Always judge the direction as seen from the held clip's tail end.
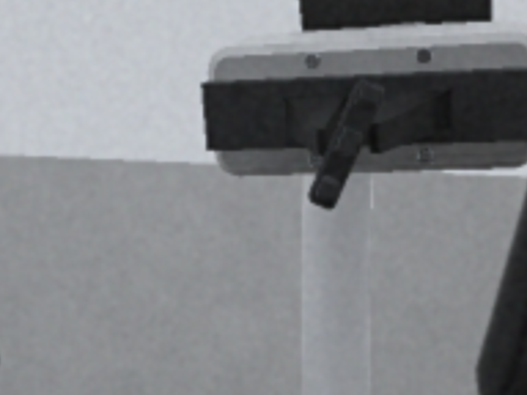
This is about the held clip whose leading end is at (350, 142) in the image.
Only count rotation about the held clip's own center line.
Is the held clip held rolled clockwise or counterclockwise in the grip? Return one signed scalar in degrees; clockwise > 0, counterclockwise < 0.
-25.0
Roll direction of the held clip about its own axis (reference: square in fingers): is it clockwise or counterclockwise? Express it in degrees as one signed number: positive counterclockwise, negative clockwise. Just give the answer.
25.0
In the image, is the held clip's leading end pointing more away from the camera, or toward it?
Toward
